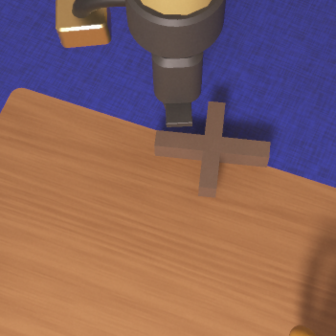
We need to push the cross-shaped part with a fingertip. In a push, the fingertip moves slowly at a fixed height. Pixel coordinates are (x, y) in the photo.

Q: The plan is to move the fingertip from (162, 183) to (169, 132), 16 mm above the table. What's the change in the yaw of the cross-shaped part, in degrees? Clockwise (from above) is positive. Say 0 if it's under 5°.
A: 23
